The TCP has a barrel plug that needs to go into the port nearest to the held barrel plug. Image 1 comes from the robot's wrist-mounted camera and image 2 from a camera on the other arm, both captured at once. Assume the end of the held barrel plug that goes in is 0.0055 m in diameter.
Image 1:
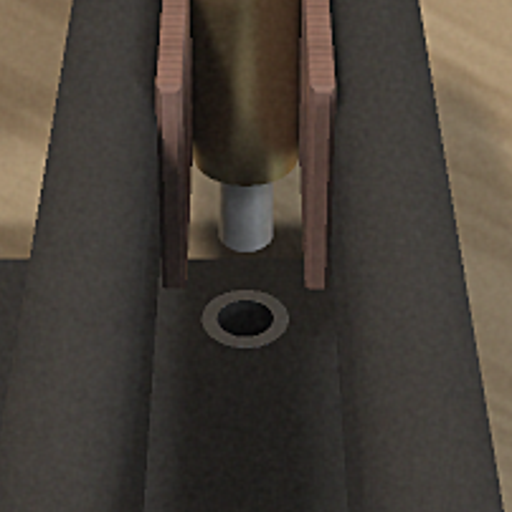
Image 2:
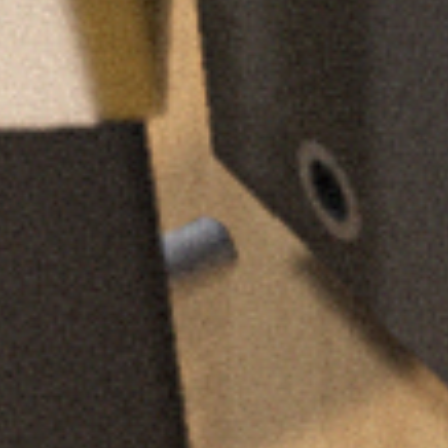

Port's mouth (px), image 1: [245, 318]
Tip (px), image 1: [245, 241]
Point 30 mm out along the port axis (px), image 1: [243, 83]
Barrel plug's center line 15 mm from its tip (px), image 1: [245, 121]
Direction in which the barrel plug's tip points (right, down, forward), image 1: [0.00, 0.86, 0.51]
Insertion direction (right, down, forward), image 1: [0.00, 0.86, 0.51]
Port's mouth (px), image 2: [329, 191]
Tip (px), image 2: [225, 241]
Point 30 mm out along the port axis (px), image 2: [19, 342]
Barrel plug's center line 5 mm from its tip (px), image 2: [174, 266]
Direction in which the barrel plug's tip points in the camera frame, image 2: [0.83, -0.42, 0.37]
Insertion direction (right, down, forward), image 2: [0.82, -0.42, 0.38]
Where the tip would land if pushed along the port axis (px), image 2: [328, 191]
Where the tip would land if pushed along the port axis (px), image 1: [246, 317]
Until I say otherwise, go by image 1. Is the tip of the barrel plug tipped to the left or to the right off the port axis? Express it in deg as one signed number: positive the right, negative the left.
-0.2
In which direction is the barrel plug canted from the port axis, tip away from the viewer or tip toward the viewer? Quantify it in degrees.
0.0°
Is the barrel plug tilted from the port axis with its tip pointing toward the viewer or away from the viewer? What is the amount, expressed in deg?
0.0°
